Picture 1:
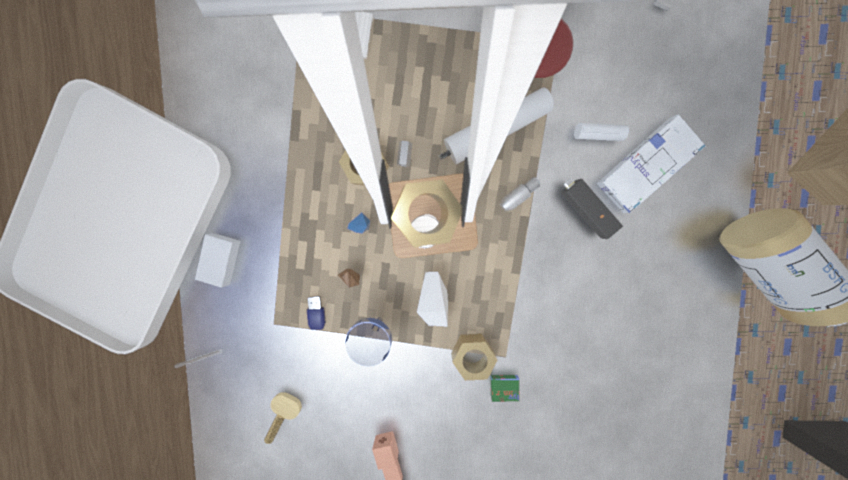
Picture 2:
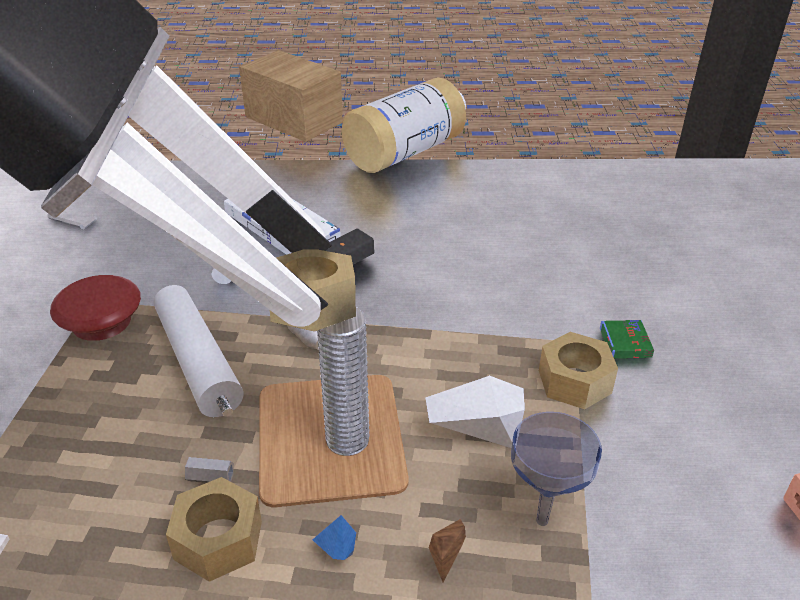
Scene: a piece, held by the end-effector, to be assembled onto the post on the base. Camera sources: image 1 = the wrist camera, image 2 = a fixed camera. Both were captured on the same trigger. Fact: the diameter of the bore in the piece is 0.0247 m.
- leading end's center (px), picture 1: [423, 213]
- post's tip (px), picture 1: [425, 231]
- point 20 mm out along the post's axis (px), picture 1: [424, 233]
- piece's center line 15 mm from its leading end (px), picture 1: [427, 213]
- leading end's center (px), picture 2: [312, 307]
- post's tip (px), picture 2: [341, 318]
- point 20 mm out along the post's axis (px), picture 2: [339, 285]
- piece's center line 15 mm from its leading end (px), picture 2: [311, 278]
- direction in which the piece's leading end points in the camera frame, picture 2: [-0.01, 0.88, 0.48]
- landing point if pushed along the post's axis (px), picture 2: [313, 320]
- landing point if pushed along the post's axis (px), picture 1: [423, 213]
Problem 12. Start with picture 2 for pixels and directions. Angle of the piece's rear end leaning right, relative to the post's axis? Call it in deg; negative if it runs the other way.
1
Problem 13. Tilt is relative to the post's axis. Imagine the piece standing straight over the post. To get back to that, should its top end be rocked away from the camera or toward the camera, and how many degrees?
Toward the camera, 10 degrees.
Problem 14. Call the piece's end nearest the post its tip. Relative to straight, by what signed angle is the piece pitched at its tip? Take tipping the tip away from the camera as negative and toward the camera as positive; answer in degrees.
+10°
